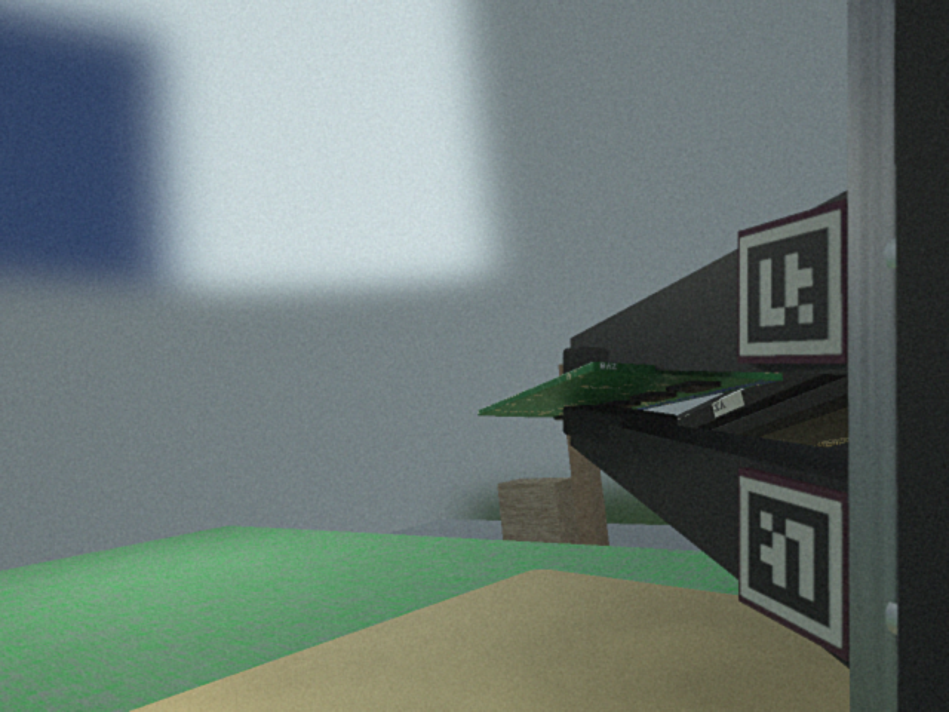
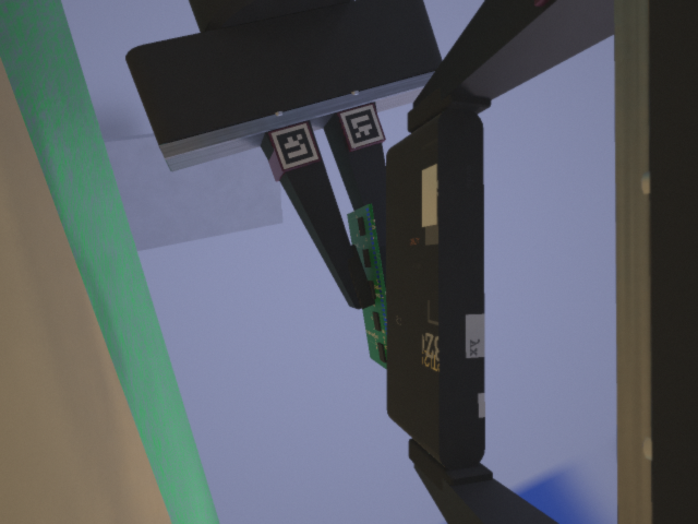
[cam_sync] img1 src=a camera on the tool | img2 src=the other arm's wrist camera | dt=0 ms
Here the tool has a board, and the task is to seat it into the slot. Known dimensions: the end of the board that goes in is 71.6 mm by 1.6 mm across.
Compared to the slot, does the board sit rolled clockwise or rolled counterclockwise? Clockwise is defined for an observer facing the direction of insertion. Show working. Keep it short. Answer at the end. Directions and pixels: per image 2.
Across its leading end, its midline runs from (370, 207) to (397, 372)
Matched to the slot, that would run from (383, 206) to (384, 374)
So it's rolled about 9° clockwise
Final answer: Clockwise
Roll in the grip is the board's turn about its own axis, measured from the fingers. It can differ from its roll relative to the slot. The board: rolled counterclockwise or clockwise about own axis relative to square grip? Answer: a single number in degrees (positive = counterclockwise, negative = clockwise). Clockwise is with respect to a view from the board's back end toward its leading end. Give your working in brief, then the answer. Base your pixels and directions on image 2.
Across its leading end, its midline runs from (370, 207) to (397, 372)
Square in the fingers, that would run from (355, 211) to (411, 367)
So it's rolled about 11° counterclockwise
Final answer: 11
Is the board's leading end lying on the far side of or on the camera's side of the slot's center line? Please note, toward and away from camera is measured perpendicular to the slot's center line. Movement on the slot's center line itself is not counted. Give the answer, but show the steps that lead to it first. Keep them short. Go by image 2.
Image 2: leading end at (383, 290), slot at (401, 273)
Image 1: leading end at (670, 400), slot at (775, 399)
Let g be the gap along the axis, d the offset away from image 2's camera, and s the offset downward in image 2
s ≈ 7.2 mm
In image 2 it looks 6.8 mm out along the axis: 0.39 g - 0.92 d + 0.05 s = 6.8
In image 1 it looks 22.3 mm out along the axis: 0.74 g + 0.25 d + 0.62 s = 22.3
Solving: g = 23.2 mm, d = 2.8 mm
Final answer: Far side
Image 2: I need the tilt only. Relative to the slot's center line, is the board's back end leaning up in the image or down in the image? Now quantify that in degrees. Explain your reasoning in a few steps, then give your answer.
Leading end at (383, 290)
10 mm back along its center line: (376, 289)
If it were straight, that would be at (375, 289)
The difference has a component of 0.1 px up in the image
At about 2.32 px/mm, that's 0.1 / 2.32 = 0.0 mm
Its back end leans asin(0.0 / 10) = 0° that way
Final answer: 0 degrees
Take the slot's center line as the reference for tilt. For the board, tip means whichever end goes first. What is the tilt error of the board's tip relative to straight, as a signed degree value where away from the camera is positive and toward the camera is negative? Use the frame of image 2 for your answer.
-3°
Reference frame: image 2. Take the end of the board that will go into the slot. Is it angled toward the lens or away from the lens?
Toward the lens
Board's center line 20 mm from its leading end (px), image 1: (592, 398)
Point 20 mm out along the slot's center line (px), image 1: (702, 400)
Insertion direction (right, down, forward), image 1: [0.96, 0.01, 0.27]
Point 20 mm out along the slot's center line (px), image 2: (381, 272)
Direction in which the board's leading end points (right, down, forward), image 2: [0.24, -0.01, -0.97]
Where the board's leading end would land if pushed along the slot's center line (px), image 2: (406, 294)
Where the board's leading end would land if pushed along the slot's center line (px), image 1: (752, 399)
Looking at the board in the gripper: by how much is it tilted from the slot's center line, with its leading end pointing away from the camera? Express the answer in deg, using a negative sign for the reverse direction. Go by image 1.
-1
